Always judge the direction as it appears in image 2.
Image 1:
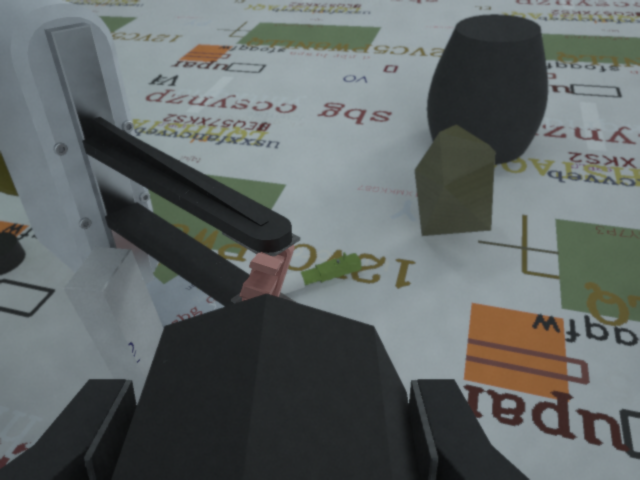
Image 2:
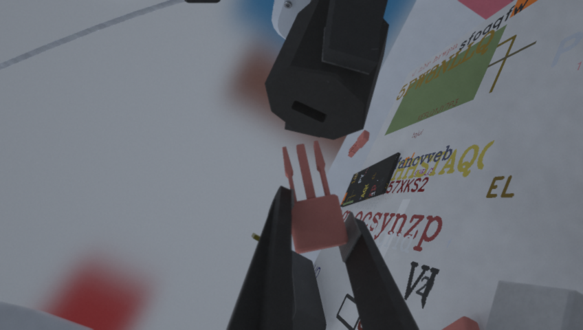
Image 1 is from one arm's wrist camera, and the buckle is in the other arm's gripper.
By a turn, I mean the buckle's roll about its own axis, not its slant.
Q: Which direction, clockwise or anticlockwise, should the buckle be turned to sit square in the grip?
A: Clockwise
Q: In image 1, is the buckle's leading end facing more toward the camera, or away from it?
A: Toward
